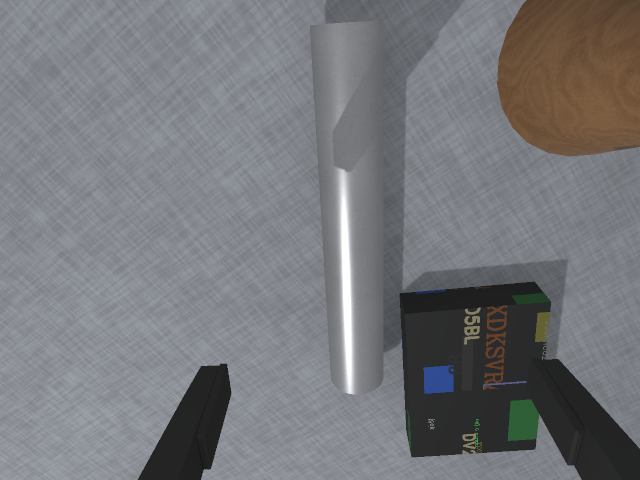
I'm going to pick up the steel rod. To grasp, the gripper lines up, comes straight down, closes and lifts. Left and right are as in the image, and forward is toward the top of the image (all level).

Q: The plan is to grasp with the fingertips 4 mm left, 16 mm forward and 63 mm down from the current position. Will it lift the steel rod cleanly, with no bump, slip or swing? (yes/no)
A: no
